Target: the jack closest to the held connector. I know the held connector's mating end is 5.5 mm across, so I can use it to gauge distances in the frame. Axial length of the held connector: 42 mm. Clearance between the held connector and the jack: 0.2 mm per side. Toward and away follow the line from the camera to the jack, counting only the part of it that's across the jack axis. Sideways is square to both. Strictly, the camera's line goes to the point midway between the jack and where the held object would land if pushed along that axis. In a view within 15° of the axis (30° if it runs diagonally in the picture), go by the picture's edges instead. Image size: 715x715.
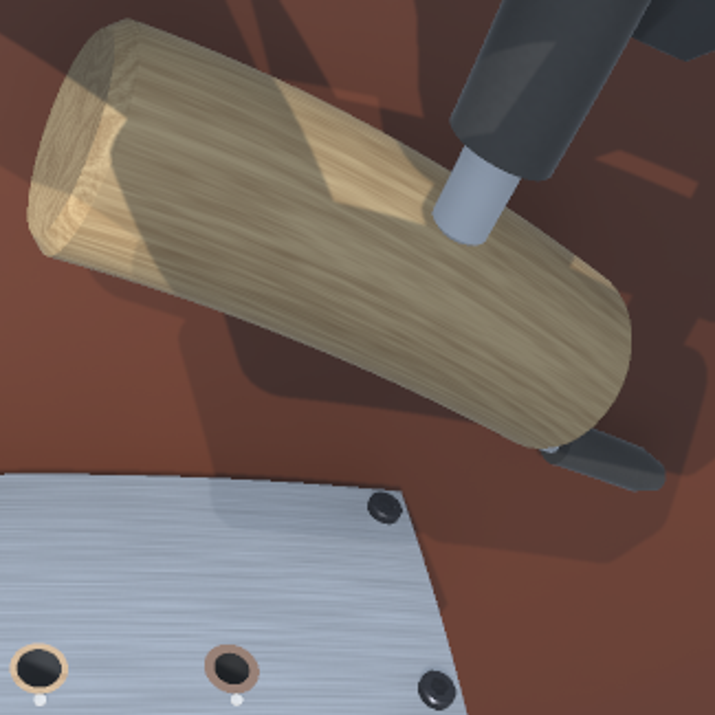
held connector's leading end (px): (456, 230)
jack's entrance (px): (231, 668)
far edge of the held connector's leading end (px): (459, 221)
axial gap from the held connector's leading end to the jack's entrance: 82 mm
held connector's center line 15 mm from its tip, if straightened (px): (507, 96)
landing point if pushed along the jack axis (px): (259, 669)
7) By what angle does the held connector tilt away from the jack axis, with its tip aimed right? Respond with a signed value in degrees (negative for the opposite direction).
-5
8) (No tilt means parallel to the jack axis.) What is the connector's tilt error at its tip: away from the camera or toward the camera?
The tip is off by 8° away from the camera.
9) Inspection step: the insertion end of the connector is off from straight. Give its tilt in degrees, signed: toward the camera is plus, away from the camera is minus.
-8°
